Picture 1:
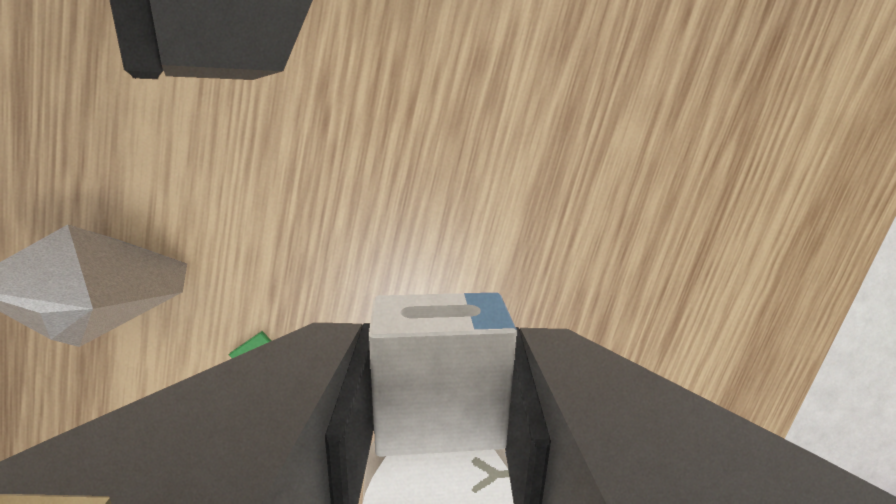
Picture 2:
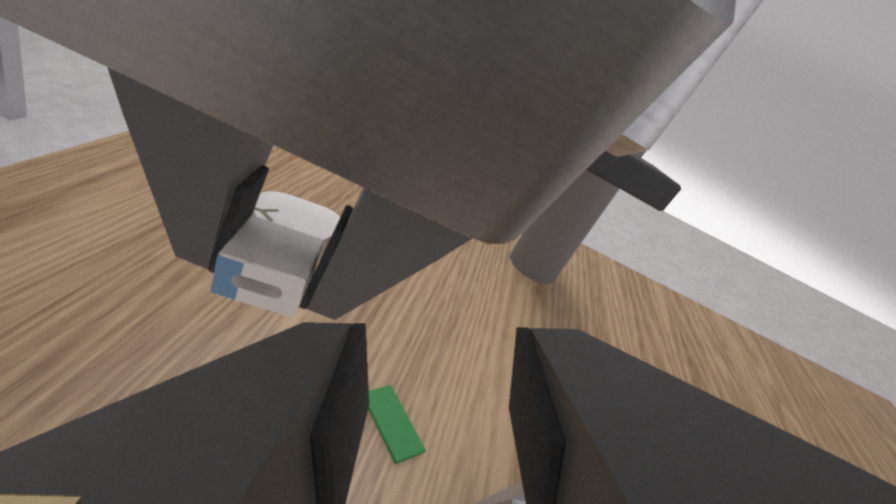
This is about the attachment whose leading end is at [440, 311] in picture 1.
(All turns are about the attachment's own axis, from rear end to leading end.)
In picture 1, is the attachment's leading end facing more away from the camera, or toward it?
Toward
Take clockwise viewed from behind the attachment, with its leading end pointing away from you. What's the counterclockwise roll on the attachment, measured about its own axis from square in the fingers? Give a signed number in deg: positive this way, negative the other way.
-5
